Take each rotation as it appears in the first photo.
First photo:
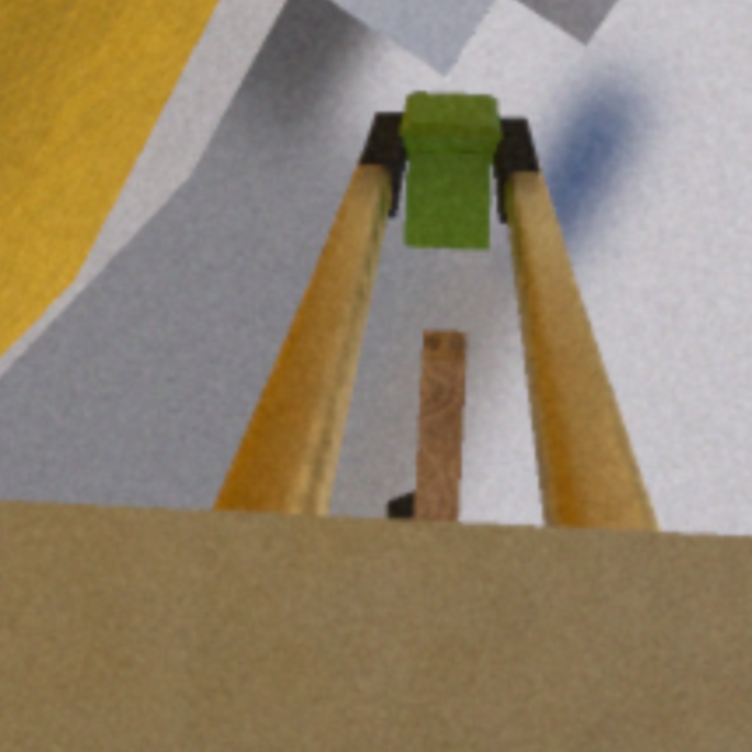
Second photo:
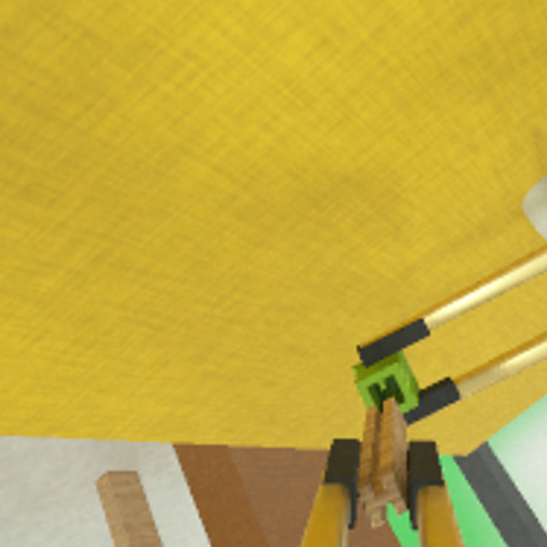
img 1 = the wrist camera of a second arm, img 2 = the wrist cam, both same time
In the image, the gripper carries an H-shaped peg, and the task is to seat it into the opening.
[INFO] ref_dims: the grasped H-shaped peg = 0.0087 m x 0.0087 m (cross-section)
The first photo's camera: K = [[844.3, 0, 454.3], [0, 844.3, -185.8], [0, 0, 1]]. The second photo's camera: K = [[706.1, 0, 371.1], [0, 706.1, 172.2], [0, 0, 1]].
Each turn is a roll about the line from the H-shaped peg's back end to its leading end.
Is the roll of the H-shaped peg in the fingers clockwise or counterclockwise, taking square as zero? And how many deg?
clockwise, 27°

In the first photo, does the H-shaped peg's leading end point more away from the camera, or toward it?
toward

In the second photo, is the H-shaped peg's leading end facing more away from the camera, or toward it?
away
